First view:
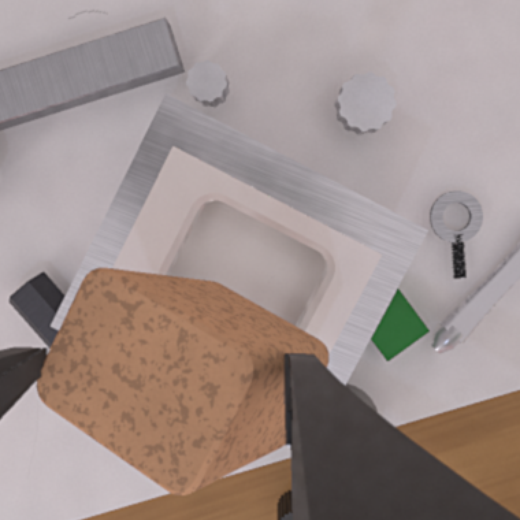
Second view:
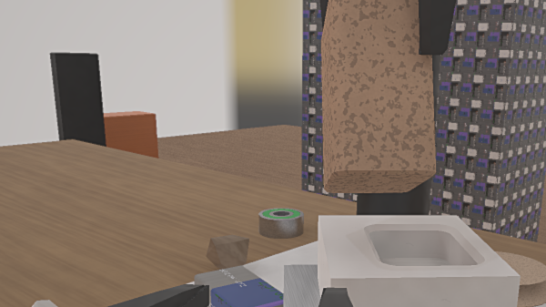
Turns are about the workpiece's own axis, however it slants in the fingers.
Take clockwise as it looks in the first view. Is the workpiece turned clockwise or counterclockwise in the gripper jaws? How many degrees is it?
clockwise, 27°

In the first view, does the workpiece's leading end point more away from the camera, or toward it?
away

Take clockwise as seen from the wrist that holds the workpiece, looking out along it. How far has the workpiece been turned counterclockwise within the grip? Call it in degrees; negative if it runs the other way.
-27
